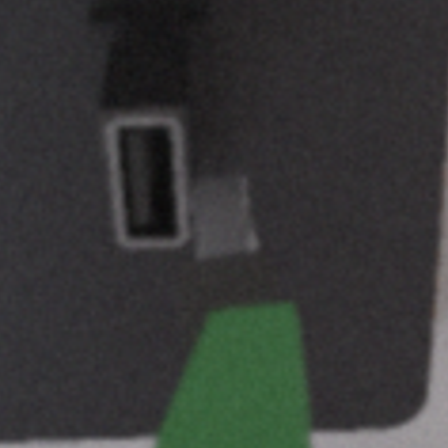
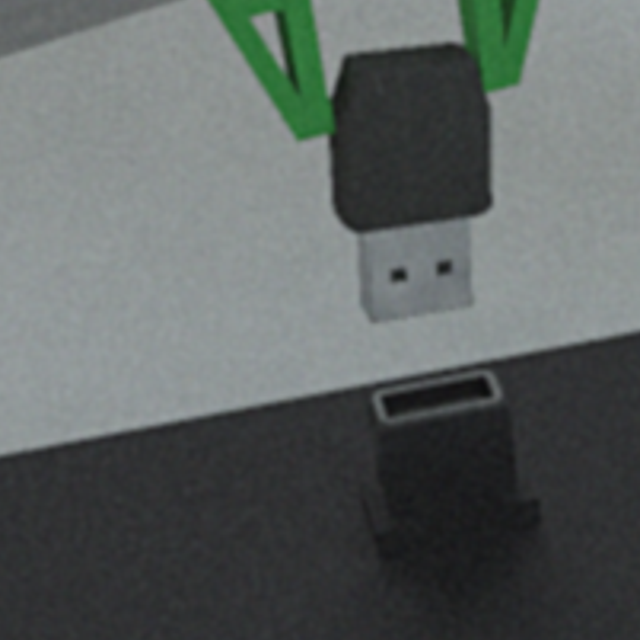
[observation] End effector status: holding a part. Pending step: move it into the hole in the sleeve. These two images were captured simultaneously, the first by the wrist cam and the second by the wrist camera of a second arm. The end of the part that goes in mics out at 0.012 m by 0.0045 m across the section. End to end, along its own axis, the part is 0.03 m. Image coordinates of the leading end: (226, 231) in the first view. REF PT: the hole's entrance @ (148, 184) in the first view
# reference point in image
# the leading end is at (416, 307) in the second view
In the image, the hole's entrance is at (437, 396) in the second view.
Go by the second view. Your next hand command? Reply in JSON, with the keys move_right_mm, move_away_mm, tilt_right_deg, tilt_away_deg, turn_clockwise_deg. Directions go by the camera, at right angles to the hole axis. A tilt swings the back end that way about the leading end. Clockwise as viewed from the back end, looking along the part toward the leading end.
{"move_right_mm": 1.1, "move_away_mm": -6.9, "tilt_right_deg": -4, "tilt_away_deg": -5, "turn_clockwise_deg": 7}
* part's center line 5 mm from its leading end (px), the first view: (231, 270)
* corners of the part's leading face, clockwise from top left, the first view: (189, 181), (243, 172), (261, 278), (211, 286)
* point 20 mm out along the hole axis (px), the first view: (136, 327)
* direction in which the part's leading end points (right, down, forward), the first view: [-0.10, -0.63, 0.77]
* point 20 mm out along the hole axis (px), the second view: (419, 246)
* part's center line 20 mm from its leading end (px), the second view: (411, 146)
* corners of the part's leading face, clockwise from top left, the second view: (359, 307), (460, 290), (473, 307), (371, 324)
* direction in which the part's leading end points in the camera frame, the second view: [-0.07, 0.86, 0.50]
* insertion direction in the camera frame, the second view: [-0.01, 0.81, 0.58]
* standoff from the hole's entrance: 7.8 mm
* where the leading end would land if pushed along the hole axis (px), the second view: (423, 363)
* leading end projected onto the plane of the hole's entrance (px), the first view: (226, 180)
